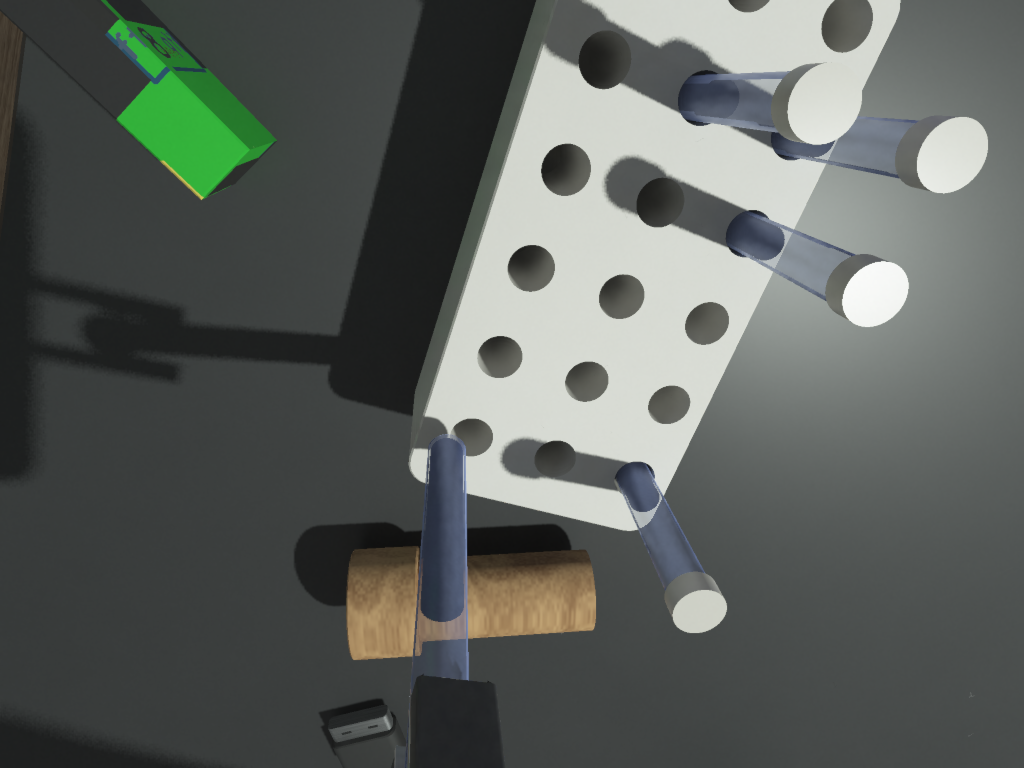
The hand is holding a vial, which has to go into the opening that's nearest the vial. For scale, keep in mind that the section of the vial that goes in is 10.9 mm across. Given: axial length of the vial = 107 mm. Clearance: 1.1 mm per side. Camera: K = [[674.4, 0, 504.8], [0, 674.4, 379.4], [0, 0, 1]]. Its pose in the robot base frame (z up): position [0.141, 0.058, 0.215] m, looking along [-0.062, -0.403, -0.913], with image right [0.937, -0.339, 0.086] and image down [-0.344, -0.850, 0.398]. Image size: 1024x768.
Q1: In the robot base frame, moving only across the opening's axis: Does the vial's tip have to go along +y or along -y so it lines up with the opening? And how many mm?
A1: 3 mm -y

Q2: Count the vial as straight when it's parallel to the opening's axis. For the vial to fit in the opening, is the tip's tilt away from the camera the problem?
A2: No

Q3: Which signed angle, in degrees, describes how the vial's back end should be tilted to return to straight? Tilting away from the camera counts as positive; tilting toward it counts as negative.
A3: -6°

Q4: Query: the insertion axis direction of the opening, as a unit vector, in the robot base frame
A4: [0.00, 0.00, -1.00]

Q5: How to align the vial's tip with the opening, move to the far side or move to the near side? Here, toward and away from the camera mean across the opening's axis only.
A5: Far side

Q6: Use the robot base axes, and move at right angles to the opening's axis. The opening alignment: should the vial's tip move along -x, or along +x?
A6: +x

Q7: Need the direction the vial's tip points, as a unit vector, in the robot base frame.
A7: [0.06, 0.08, -0.99]

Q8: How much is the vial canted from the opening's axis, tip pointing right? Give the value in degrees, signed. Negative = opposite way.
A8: 2

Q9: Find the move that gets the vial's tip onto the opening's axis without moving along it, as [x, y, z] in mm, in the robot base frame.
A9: [6.7, -3.2, 0.0]

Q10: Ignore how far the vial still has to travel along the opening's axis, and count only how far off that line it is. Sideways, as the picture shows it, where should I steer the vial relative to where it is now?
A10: Further right

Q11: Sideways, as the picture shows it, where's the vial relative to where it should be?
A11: Too far left
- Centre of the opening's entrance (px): (471, 437)
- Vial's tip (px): (446, 448)
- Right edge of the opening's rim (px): (493, 436)
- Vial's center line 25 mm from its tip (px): (445, 504)
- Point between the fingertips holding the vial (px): (441, 724)
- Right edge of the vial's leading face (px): (463, 447)
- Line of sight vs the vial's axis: 35 degrees
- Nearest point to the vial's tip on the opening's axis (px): (472, 449)
